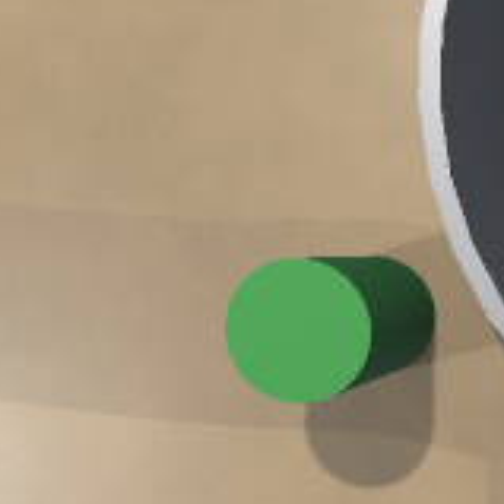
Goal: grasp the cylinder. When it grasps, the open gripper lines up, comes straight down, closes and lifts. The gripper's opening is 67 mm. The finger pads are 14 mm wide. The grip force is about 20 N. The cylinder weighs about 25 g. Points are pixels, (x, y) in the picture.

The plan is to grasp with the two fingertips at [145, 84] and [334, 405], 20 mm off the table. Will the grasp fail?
Yes.
